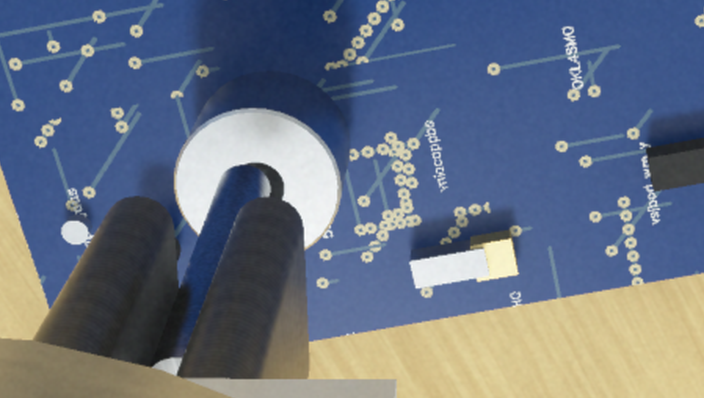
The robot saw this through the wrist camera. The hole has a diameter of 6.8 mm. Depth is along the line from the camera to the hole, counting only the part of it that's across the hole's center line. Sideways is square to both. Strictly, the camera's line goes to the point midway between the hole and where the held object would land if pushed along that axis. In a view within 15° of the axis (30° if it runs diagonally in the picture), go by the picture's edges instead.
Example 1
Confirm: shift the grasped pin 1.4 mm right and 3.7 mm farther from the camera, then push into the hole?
No. Swing the grasped pin's rear end 3° closer to the camera, pivoting on its leading end. Then make that move, and guide it straight in.

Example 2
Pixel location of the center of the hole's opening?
(257, 187)

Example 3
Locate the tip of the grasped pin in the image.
(244, 187)

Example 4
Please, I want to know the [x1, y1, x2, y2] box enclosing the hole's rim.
[229, 162, 284, 212]

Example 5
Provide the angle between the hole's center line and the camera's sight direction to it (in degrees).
25

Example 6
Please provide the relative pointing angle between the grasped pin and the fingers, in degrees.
3

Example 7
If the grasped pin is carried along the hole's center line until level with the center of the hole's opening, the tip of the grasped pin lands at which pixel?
(256, 157)
